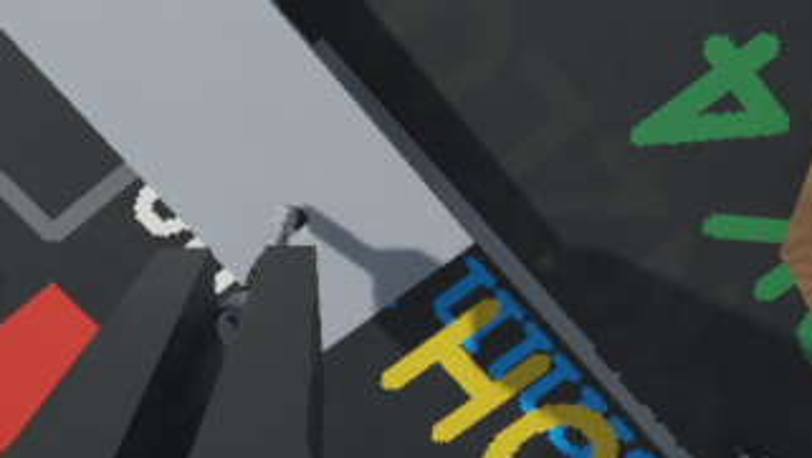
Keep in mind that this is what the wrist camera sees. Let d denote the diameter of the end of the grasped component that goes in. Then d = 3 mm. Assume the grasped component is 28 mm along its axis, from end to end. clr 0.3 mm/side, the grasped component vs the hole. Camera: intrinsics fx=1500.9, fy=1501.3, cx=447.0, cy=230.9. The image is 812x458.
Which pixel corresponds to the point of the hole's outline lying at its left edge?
(278, 220)
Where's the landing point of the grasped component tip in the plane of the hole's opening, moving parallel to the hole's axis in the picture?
(286, 205)
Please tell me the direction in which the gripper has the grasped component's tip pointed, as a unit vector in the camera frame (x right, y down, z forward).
[0.06, -0.43, 0.90]
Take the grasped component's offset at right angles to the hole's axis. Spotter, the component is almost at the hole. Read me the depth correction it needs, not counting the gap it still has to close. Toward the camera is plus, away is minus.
-2.1 mm
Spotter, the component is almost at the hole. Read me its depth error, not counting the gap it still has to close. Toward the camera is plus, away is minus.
+2.1 mm
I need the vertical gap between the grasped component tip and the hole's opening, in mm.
3.1 mm
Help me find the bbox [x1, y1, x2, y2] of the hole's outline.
[278, 209, 308, 236]
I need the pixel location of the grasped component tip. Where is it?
(285, 215)
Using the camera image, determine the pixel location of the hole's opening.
(293, 222)
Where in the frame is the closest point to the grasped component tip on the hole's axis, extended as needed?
(291, 233)
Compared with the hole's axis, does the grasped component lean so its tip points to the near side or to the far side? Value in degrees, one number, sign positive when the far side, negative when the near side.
-3
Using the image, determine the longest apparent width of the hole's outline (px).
30 px
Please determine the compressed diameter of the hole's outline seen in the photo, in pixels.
27 px
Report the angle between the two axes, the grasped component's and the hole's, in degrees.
6°
